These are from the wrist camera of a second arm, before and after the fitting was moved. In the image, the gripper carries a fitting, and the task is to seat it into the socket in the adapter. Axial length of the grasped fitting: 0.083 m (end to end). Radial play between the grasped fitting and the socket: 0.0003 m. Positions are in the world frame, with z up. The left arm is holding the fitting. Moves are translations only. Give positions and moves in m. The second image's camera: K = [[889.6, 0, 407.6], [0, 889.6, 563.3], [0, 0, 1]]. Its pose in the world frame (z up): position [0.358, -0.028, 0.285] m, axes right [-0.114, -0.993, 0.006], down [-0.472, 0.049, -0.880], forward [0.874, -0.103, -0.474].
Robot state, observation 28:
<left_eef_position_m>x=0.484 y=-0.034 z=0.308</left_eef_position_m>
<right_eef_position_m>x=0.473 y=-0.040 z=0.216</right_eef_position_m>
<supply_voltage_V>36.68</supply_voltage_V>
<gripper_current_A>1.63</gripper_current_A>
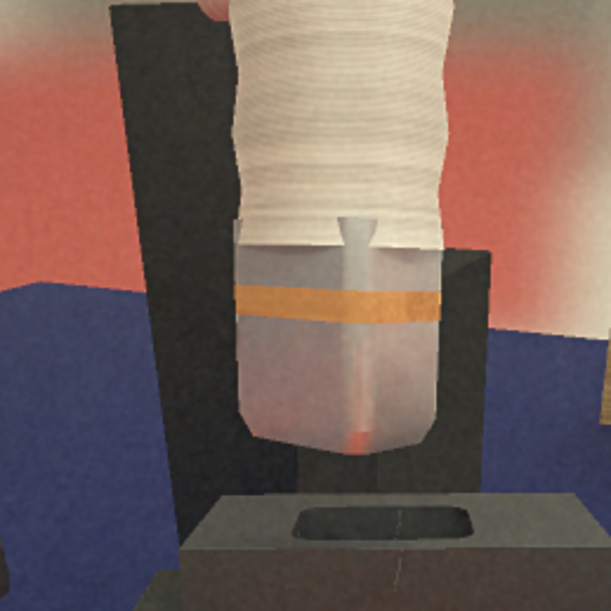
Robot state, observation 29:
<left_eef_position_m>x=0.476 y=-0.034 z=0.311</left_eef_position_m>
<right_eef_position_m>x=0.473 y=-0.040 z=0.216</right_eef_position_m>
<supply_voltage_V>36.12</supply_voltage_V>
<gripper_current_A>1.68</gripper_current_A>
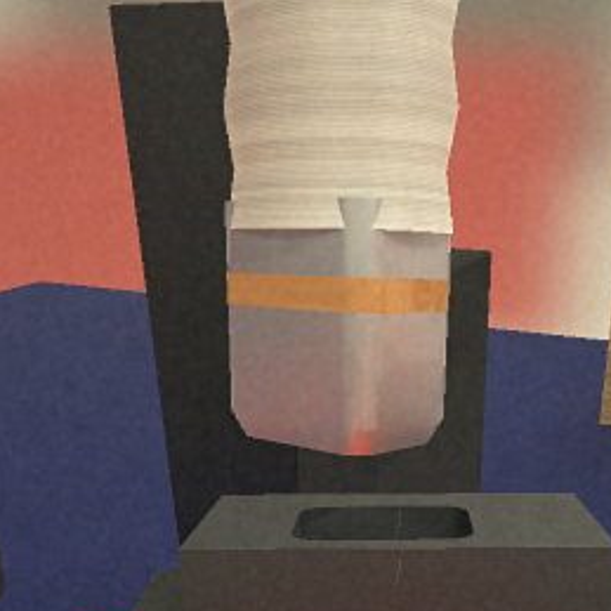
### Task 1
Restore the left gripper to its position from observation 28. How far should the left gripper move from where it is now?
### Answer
x=0.008 y=0.000 z=-0.003
